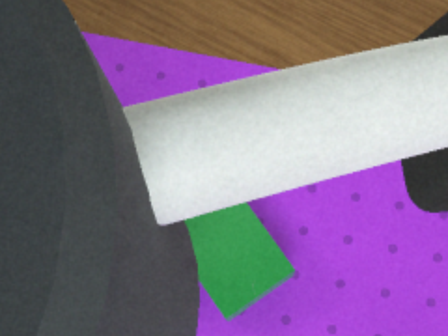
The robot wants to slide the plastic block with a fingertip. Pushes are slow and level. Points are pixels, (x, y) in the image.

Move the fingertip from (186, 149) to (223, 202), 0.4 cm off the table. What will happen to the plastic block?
It slides, and turns clockwise by about 15° (seen from above).

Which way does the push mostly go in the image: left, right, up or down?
down
